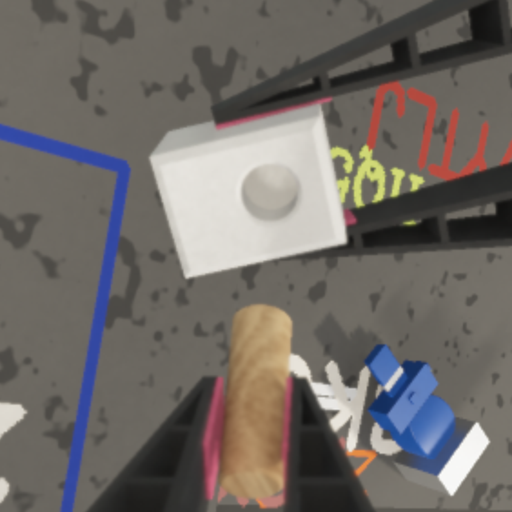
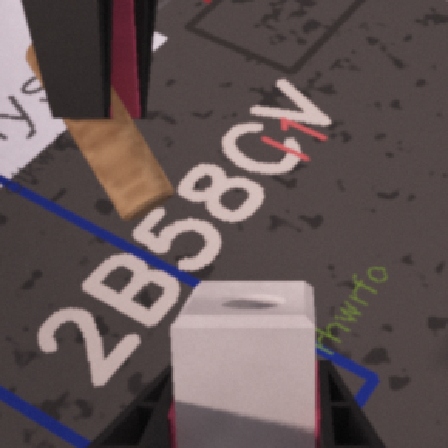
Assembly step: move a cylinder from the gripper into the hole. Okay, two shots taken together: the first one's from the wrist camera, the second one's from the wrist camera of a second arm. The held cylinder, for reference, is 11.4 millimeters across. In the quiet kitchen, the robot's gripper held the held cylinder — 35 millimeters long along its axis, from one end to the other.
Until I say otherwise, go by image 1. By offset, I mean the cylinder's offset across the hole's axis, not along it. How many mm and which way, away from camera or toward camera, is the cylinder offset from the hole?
20.0 mm away from the camera.
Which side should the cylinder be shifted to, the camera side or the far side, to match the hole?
The camera side, 20.0 mm.
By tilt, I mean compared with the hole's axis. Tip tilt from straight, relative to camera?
32° toward the camera.
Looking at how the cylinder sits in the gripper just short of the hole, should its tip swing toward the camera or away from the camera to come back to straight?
Its tip should swing 32° away from the camera.
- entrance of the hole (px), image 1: (269, 194)
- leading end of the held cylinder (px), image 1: (262, 320)
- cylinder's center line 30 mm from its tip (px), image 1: (252, 459)
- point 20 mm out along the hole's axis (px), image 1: (264, 221)
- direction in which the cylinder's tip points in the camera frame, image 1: [0.04, -0.84, 0.53]
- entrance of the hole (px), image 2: (251, 301)
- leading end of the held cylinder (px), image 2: (150, 207)
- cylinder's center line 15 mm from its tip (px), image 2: (108, 138)
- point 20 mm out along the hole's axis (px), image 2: (249, 195)
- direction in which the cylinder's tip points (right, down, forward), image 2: [0.51, 0.85, 0.12]
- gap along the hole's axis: 17.1 mm
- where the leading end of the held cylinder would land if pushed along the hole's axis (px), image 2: (155, 295)
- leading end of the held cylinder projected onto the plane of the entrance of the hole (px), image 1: (266, 290)
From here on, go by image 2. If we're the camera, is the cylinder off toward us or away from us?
away from us
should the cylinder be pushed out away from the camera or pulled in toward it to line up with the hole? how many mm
pulled in toward the camera, 7.8 mm
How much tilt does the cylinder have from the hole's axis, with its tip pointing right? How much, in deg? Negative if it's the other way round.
+29
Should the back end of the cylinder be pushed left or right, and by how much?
Right, 29°
